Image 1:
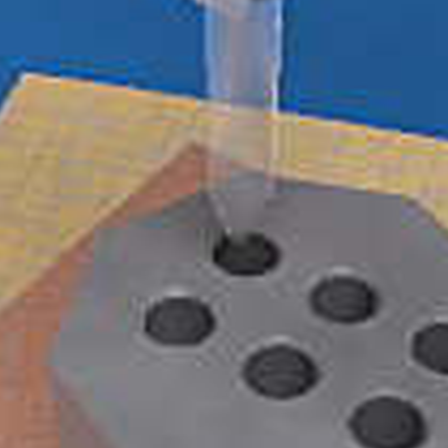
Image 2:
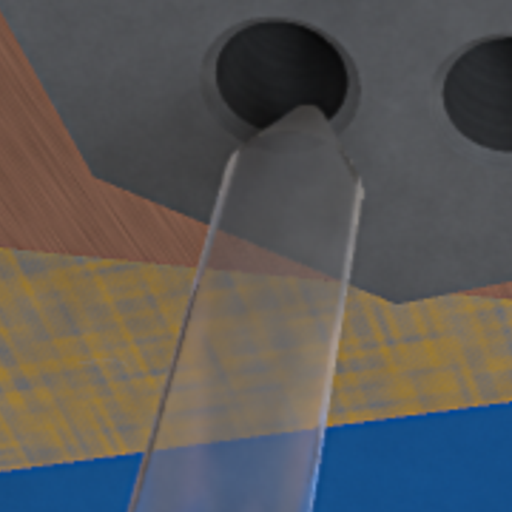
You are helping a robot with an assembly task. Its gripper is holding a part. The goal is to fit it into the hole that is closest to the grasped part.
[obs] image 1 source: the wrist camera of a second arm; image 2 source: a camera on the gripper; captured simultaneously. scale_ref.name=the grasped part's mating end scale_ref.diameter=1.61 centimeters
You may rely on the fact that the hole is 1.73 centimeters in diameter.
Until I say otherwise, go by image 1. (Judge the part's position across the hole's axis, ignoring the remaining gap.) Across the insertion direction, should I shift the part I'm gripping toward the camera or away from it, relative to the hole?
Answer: I should shift it away from the camera.
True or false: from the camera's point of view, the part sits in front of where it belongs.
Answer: True
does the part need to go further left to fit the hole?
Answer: no
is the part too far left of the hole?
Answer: yes
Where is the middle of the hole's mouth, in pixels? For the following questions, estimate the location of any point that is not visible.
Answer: [245, 249]
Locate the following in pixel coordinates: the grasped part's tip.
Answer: [238, 237]
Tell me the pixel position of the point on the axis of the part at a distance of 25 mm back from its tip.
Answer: [240, 158]
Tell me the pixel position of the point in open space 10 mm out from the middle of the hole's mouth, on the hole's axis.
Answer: [246, 219]
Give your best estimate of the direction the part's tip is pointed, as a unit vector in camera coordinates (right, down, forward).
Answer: [-0.08, 0.70, 0.71]
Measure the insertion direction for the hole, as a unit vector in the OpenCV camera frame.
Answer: [-0.08, 0.70, 0.71]
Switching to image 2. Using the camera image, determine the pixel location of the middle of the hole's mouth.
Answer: [279, 86]
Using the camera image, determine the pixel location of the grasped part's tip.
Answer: [308, 118]
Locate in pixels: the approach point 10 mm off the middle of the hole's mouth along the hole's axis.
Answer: [267, 130]
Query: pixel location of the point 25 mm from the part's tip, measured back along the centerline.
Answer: [279, 245]
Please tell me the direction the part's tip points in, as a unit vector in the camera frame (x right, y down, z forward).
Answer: [0.21, -0.55, 0.81]
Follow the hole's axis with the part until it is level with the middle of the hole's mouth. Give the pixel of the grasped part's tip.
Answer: [315, 84]
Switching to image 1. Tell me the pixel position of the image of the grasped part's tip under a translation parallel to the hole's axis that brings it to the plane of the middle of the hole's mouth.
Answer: [237, 260]
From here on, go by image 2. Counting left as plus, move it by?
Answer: 4.5 mm
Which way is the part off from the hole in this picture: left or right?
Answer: right
